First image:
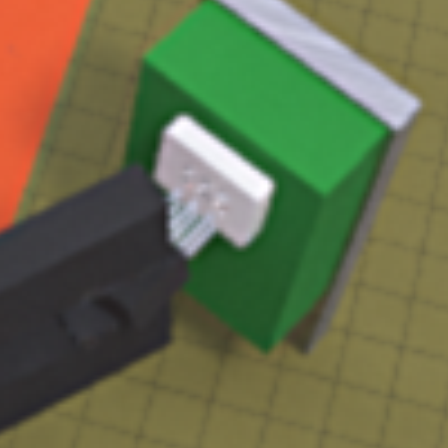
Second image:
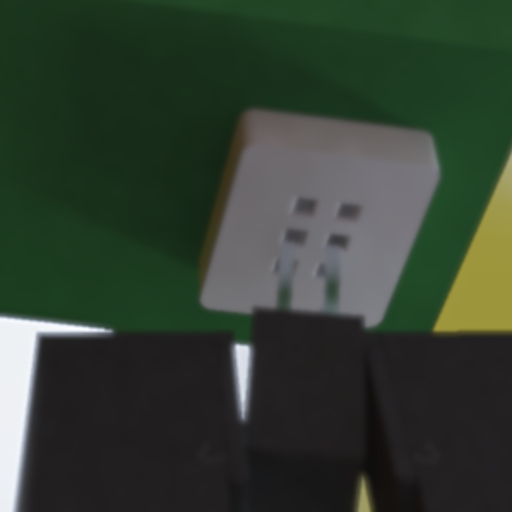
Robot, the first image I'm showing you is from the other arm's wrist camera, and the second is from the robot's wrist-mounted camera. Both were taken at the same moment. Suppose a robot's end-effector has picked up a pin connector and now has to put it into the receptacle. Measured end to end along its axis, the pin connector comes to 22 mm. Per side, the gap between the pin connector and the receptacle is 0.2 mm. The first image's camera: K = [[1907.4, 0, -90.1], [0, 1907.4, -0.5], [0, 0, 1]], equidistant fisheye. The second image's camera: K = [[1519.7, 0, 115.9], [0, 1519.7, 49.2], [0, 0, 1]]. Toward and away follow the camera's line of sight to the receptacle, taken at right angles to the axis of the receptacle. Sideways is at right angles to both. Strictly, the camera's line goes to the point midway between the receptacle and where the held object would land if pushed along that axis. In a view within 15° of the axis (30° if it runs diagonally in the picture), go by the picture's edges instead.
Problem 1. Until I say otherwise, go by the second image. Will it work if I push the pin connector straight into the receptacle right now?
Not yet. Swing the pin connector's rear end 6° to the right and 3° further from the camera, pivoting on its tip. Roll it 10° clockwise, as seen from its rear end. Move the pin connector 1.0 mm to the right and 0.9 mm nearer to the camera. Then guide it straight in.
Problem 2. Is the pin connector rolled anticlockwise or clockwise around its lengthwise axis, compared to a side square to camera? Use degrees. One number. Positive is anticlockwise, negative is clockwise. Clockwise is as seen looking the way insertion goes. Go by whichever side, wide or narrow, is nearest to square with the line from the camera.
-2
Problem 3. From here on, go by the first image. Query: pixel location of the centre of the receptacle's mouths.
(204,189)
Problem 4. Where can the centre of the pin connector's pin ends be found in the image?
(197,209)
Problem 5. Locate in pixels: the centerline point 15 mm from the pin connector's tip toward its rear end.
(134,273)
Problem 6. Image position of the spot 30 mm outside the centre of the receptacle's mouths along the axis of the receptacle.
(80,311)
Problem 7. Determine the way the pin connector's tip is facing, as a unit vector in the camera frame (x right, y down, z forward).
[0.70, -0.63, 0.33]
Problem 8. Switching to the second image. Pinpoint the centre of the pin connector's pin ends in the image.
(307,280)
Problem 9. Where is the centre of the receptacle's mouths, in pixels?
(315,240)
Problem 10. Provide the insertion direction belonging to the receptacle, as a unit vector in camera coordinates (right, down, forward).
[0.01, -0.63, 0.77]
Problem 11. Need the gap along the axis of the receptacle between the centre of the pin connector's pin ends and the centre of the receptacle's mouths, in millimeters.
3.3
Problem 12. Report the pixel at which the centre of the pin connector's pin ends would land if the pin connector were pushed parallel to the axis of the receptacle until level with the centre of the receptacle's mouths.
(303,249)
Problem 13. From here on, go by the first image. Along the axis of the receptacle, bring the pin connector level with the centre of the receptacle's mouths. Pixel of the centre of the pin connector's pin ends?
(210,196)
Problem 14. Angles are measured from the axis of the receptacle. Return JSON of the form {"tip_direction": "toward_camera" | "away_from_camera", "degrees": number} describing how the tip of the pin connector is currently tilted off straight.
{"tip_direction": "toward_camera", "degrees": 7}
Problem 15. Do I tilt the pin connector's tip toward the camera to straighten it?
No.
